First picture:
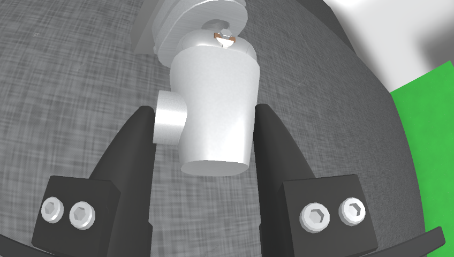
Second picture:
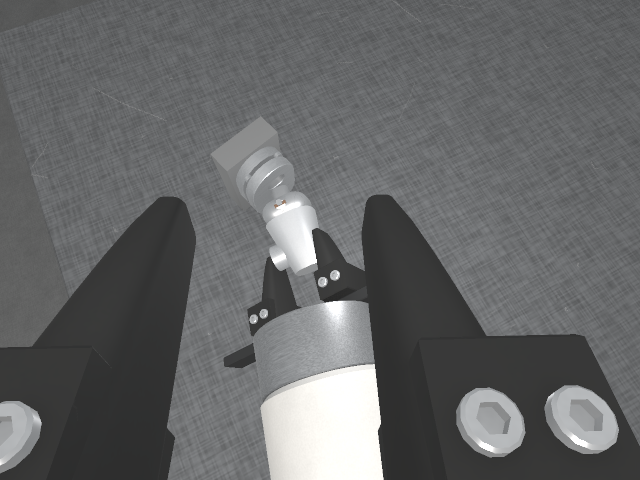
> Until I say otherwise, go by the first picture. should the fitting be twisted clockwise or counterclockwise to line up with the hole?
clockwise
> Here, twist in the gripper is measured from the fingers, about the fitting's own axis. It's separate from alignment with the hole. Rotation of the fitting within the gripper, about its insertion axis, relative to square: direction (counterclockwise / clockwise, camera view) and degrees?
clockwise, 17°
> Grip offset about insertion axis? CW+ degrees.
+17°
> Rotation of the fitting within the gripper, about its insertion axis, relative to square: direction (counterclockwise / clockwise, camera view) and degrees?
clockwise, 17°
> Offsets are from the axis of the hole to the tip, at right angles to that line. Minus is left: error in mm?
-1.8 mm
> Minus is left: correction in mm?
1.8 mm
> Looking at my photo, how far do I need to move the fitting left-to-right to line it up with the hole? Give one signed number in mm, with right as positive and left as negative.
+1.8 mm
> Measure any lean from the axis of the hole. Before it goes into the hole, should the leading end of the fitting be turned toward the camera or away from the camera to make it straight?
toward
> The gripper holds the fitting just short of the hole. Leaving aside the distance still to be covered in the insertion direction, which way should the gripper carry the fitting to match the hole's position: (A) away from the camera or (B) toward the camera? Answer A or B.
A
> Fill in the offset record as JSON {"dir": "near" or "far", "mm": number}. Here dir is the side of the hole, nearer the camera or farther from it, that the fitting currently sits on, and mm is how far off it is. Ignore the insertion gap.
{"dir": "near", "mm": 1.2}
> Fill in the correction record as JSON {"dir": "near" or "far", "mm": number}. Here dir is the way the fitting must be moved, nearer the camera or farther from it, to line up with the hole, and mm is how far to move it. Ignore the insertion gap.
{"dir": "far", "mm": 1.2}
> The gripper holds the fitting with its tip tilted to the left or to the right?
The tip is tilted to the right.
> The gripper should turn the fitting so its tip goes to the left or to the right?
So the tip goes to the left.
